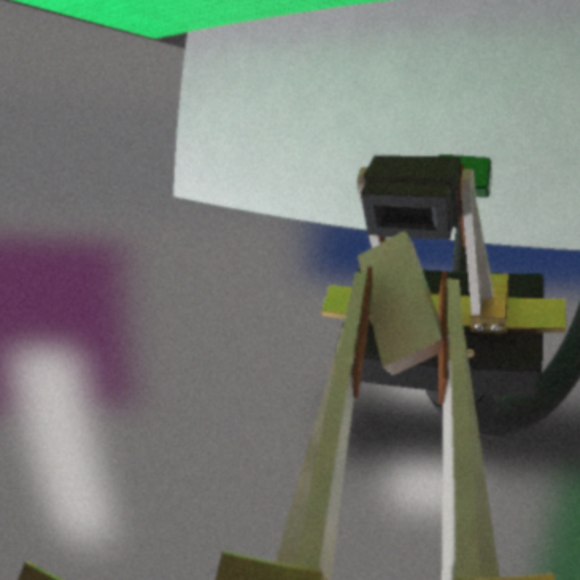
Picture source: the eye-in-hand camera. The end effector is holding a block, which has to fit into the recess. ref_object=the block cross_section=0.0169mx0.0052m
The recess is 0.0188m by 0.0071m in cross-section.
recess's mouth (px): (405, 217)
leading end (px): (384, 248)
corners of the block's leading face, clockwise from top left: (357, 255), (404, 230), (411, 240), (366, 265)
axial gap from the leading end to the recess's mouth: 0.019 m
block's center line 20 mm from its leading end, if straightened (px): (367, 292)
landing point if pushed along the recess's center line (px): (398, 214)
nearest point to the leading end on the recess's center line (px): (392, 251)
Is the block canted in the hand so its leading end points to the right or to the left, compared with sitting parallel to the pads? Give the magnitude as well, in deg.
15 degrees left
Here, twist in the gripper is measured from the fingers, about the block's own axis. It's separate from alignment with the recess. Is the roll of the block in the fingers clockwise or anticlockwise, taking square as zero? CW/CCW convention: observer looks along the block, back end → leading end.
anticlockwise
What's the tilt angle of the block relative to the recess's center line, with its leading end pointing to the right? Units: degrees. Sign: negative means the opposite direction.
-24
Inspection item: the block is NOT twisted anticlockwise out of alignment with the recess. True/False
False
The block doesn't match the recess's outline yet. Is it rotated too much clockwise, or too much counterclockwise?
It's rotated too much counterclockwise.
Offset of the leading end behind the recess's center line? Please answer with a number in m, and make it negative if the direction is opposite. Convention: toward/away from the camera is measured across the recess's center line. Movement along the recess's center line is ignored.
0.000
